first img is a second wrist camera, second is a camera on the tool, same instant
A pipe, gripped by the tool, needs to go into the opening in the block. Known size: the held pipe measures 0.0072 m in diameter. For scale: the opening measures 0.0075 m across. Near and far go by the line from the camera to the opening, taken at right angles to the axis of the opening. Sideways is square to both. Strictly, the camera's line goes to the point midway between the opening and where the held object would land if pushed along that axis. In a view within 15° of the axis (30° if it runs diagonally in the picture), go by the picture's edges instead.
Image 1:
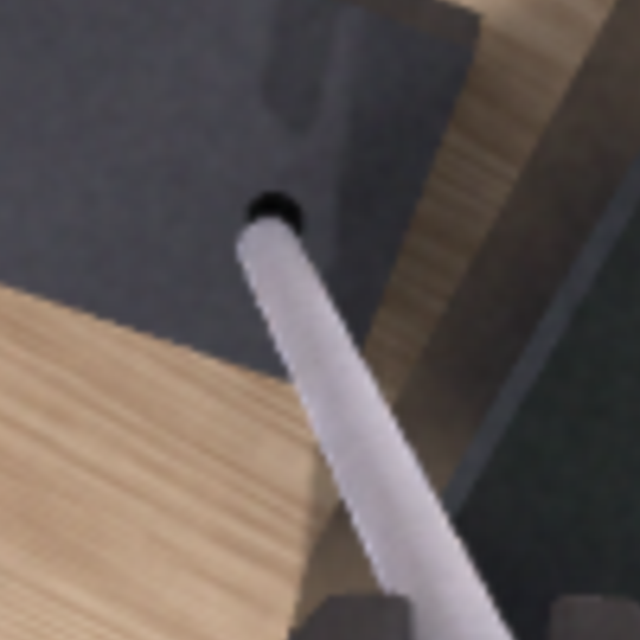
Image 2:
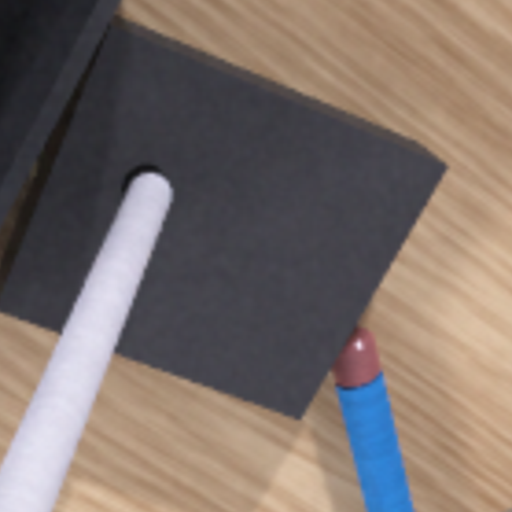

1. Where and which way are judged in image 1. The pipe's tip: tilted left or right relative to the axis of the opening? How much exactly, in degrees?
Left, 13°
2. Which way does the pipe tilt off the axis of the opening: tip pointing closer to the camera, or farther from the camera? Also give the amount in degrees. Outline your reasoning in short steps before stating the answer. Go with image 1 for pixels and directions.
Tip at (267,247)
50 mm back along its center line: (336,388)
If it were straight, that would be at (199,442)
The difference has a component of 84.3 px closer to the camera
At about 8.8 px/mm, that's 84.3 / 8.8 = 9.6 mm
Its tail end leans asin(9.6 / 50) = 11° that way, so its tip points farther from the camera
Answer: Farther, 11°
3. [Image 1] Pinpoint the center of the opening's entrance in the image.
(275,220)
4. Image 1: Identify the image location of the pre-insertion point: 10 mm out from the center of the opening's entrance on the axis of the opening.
(264,251)
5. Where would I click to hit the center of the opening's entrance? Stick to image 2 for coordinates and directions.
(144,186)
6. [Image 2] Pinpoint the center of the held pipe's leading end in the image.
(149,195)
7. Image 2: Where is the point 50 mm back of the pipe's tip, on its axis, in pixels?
(90,336)
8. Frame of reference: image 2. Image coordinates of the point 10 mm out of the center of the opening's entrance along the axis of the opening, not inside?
(152,203)
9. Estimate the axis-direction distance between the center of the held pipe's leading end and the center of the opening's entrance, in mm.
7.3 mm
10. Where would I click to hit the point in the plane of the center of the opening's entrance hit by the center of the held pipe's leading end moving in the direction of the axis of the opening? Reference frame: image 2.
(144,182)
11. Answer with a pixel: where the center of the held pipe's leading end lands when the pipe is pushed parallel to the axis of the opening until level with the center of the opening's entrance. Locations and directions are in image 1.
(275,225)
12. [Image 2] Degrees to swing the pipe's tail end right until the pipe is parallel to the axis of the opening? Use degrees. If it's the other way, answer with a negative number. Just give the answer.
17
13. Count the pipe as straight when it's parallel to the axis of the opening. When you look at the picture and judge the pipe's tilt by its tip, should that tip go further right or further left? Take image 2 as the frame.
The tip should go further left.
